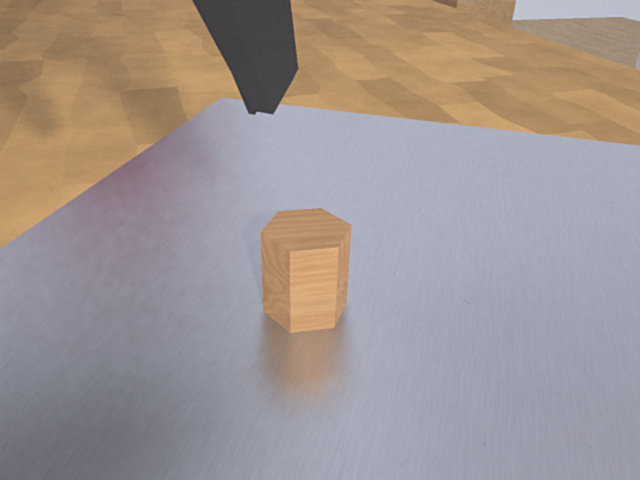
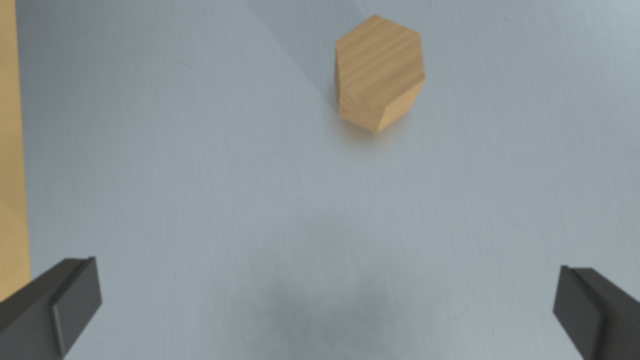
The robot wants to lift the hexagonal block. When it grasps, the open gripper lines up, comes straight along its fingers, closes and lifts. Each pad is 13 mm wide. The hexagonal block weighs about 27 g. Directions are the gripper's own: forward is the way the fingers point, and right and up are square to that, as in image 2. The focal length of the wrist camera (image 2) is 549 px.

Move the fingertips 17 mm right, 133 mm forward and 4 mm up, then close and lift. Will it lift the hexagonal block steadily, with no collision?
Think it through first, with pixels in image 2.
Open fingertips: (252, 119) and (483, 123)
Their height above the table: 17 mm
Way in: clear.
The fingers overlap it by 12 mm from their tips.
They meet a corner or a slope.
That's too steep for friction to hold.
Answer: No

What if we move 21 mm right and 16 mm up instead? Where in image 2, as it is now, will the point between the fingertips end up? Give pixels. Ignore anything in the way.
(422, 223)
